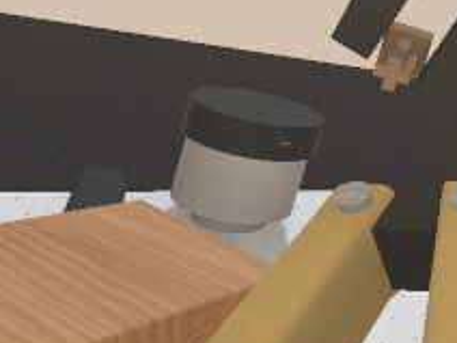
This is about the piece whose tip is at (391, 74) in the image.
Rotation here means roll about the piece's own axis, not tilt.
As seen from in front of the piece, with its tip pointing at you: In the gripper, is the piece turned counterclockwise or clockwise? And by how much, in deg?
Counterclockwise, 16.3°
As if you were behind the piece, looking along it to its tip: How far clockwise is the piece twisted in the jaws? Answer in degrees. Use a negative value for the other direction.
16.3
